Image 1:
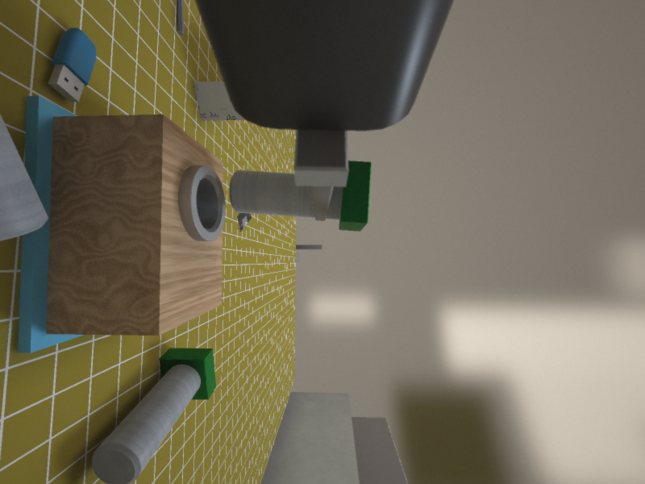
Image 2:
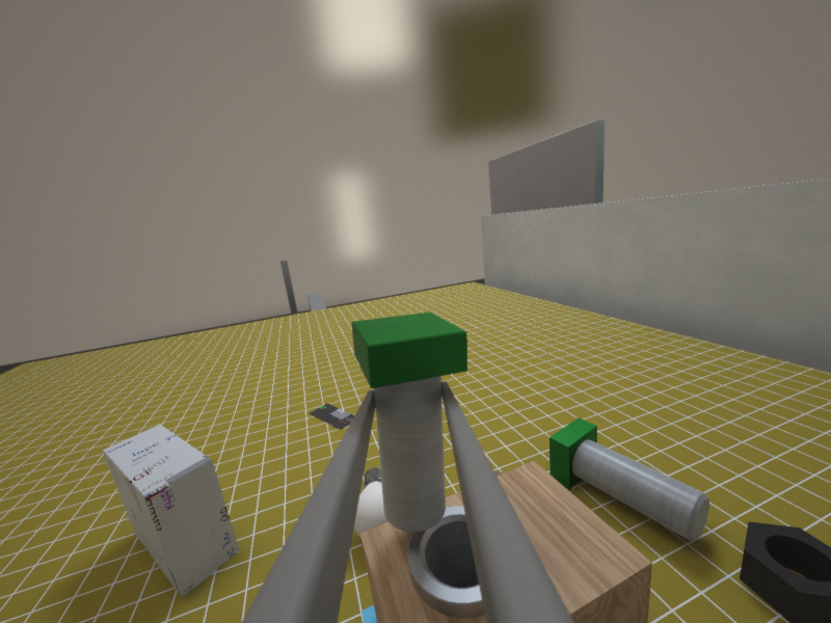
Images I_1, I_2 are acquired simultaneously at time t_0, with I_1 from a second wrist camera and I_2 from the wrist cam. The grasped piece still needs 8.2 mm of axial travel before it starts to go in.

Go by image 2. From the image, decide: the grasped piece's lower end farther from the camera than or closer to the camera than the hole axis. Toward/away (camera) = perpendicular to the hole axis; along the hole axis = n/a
farther
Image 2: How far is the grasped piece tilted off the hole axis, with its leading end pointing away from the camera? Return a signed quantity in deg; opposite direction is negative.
-2
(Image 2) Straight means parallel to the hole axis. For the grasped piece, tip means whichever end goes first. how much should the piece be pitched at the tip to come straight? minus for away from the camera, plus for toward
-2°
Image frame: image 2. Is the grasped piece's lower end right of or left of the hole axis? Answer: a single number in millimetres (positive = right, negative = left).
-17.6
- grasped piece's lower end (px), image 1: (236,191)
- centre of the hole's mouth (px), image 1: (210,204)
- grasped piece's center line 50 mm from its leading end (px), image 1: (309,196)
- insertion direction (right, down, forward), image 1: [-1.00, 0.00, 0.04]
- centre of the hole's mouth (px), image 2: (459,547)
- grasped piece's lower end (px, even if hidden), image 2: (414,509)
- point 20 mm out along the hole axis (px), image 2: (455,508)
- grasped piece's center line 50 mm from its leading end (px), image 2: (409,410)
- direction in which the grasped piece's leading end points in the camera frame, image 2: [0.05, 0.97, 0.22]
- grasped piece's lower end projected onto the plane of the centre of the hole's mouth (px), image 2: (416,524)
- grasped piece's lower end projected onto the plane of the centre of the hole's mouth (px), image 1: (224,191)
